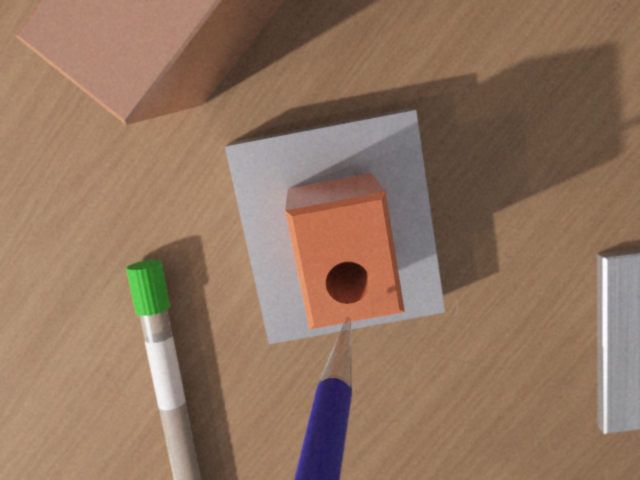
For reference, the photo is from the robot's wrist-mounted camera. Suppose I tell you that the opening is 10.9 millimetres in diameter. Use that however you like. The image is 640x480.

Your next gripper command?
Tilt the grasped dispenser's tail end 10 deg to the right and 2 deg nearer to the camera, pivoting on its tip. Shift the grasped dispenser 1.7 mm to the right and 6.9 mm nearer to the camera. Then push it straight in.
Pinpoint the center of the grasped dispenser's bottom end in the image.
[348, 319]
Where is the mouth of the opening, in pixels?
[347, 282]
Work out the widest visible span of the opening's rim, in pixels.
45
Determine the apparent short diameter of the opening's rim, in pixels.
42
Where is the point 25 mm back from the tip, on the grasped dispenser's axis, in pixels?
[337, 375]
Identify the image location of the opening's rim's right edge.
[369, 278]
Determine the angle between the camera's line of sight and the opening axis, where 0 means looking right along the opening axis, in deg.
19
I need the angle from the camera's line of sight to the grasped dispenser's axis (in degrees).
27
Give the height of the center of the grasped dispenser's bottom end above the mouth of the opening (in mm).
6.3
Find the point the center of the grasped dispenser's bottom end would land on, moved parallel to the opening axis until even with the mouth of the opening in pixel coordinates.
[346, 310]
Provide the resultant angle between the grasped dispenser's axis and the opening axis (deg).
10
